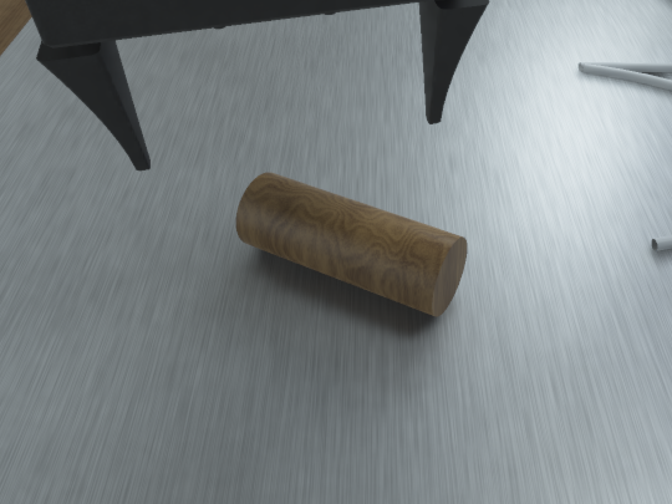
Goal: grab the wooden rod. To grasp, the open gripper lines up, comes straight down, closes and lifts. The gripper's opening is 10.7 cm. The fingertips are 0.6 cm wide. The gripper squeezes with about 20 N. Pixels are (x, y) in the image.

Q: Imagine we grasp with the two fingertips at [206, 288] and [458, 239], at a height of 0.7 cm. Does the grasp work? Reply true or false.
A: false
